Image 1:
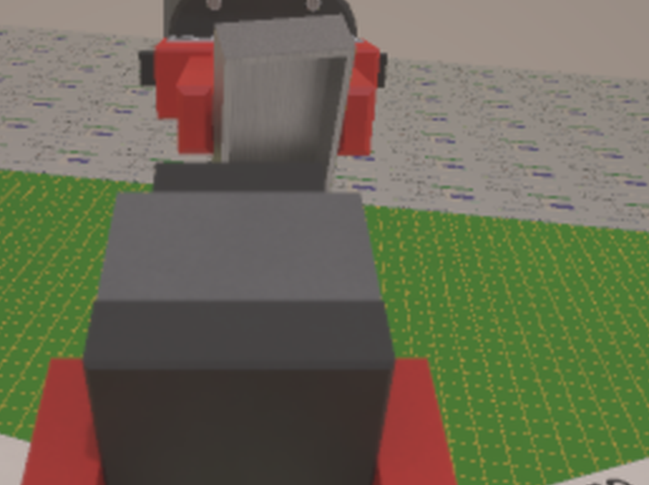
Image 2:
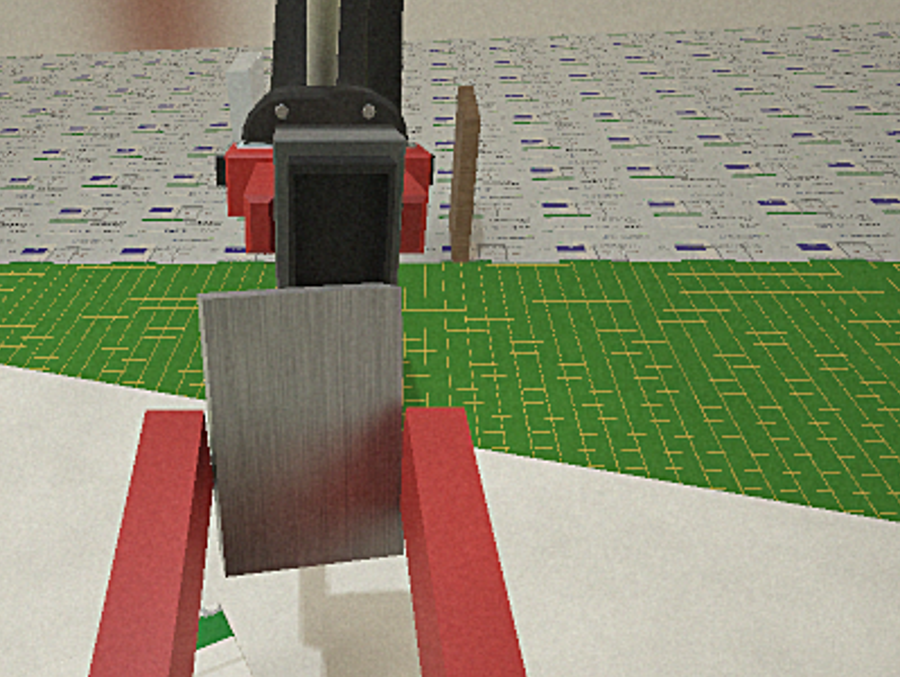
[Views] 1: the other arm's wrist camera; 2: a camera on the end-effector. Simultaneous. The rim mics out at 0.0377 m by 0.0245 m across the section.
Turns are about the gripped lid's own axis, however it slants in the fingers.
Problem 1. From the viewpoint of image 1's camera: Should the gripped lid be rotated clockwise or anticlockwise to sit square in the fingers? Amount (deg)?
Anticlockwise, 2 degrees
